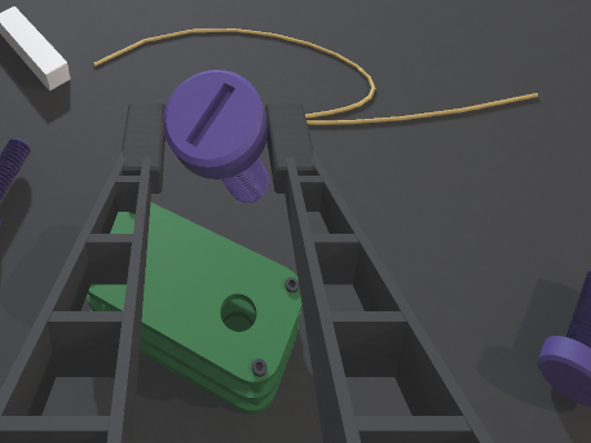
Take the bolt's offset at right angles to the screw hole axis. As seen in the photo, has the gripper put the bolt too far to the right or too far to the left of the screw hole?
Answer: It has put it too far to the right.
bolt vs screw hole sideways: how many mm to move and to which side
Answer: 1.3 mm, left
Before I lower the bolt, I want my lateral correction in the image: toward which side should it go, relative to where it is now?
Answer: The left.
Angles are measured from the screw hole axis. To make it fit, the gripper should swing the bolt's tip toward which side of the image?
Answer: Left
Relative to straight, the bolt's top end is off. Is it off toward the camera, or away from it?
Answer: toward
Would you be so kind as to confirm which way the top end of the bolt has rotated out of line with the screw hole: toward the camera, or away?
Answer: Toward
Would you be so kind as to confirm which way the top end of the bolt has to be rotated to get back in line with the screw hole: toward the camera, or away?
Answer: Away
